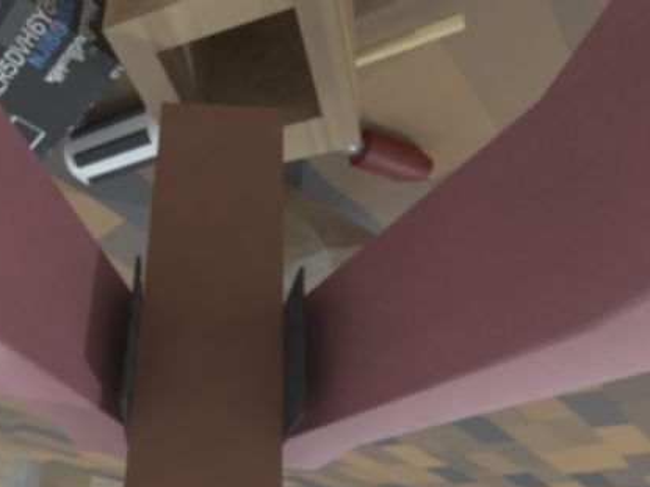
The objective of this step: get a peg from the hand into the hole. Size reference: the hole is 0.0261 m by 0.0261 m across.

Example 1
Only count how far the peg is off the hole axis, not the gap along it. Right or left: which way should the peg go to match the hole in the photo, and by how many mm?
Right, 4.7 mm

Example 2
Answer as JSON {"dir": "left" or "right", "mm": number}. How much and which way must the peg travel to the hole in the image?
{"dir": "right", "mm": 4.7}

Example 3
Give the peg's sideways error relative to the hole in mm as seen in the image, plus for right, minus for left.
-4.7 mm

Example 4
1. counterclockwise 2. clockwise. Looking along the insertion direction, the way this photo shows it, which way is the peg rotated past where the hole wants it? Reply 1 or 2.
2

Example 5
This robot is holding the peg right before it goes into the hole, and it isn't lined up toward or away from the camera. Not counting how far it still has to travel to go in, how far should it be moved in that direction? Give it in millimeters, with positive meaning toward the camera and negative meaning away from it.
+9.7 mm
